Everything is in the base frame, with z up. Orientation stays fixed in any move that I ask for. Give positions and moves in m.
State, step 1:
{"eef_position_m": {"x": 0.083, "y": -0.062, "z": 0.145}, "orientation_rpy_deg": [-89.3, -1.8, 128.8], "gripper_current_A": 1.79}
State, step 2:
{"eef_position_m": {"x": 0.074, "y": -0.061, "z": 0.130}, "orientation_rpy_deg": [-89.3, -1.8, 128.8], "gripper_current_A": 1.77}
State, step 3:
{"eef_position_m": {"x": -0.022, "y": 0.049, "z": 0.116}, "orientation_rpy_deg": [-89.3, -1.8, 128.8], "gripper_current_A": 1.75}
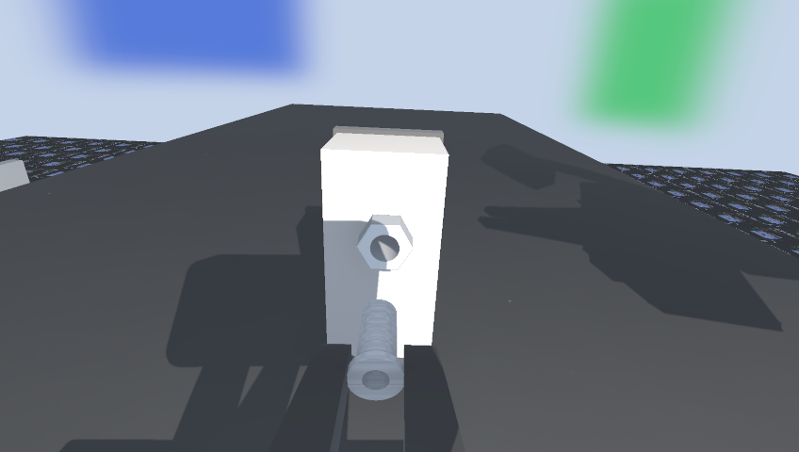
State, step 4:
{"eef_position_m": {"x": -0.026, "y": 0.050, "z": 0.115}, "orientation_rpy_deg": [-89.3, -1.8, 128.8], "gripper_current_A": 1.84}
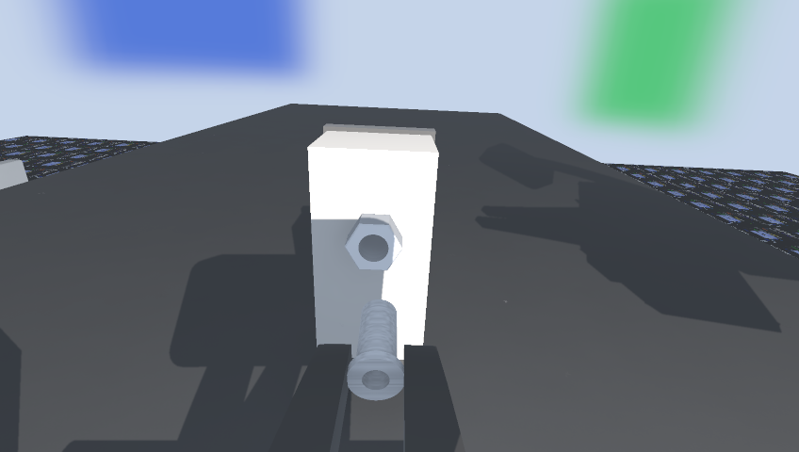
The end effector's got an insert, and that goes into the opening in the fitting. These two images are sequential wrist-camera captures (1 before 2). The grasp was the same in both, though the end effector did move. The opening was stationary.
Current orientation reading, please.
[-89.3, -1.8, 128.8]
